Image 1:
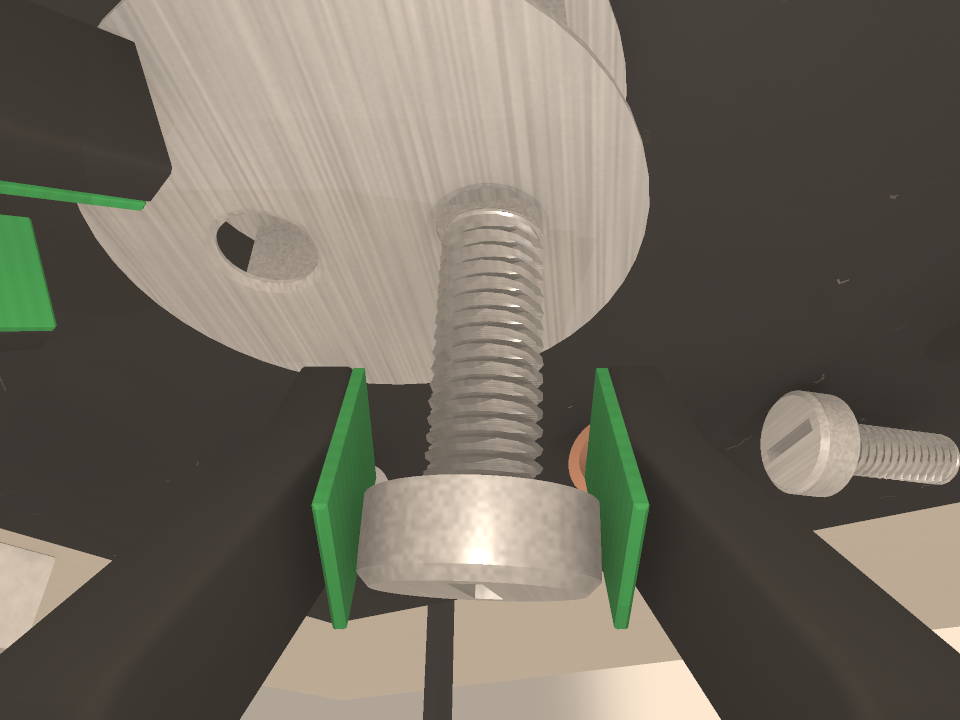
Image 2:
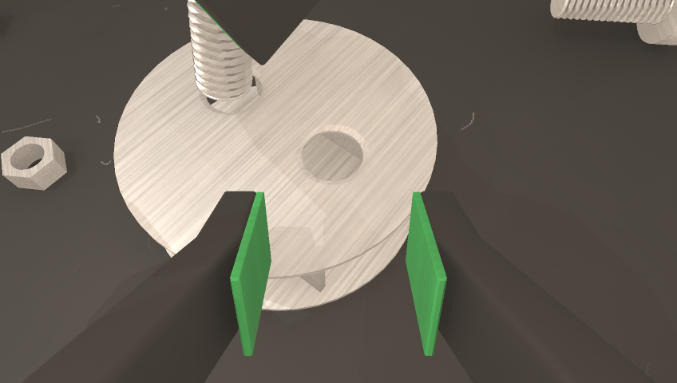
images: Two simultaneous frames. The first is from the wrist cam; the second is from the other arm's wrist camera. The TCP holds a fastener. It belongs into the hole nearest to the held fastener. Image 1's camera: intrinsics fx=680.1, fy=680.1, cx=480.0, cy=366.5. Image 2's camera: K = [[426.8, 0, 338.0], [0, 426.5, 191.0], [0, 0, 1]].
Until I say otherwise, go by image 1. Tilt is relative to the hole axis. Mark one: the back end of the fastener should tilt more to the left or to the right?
right
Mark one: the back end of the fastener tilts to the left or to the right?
left
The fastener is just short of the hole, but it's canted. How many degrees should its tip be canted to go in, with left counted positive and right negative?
+3°
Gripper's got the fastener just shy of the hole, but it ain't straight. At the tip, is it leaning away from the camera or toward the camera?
Toward
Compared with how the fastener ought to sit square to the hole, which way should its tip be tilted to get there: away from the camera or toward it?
Away from the camera
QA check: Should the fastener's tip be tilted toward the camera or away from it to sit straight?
The tip should be tilted 11° away from the camera.
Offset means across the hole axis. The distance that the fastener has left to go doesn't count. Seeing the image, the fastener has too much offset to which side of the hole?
The right
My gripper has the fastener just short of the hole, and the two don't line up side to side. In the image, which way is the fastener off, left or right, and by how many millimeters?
Right, 1.0 mm
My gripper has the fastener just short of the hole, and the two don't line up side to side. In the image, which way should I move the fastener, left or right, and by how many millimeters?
Left, 1.0 mm
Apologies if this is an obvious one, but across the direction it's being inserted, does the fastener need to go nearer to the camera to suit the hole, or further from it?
further
